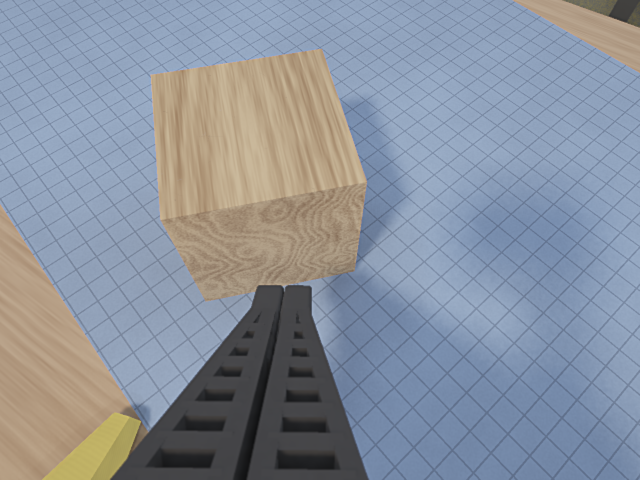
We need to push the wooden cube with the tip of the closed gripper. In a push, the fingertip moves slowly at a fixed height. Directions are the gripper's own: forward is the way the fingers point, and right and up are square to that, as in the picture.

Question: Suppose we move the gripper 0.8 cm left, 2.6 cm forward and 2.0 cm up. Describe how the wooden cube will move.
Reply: It slides along with almost no turn.

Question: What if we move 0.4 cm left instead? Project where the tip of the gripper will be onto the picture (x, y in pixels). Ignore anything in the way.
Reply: (269, 301)

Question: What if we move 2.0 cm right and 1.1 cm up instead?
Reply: (365, 264)

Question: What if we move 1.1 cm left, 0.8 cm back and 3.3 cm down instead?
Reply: (242, 423)

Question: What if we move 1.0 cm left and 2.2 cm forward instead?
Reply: (256, 266)

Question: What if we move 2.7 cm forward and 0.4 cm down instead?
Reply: (291, 272)

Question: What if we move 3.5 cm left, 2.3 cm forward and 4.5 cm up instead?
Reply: (158, 113)

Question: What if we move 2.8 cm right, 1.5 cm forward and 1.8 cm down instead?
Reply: (383, 330)

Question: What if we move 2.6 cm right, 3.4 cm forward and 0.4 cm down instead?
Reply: (372, 263)
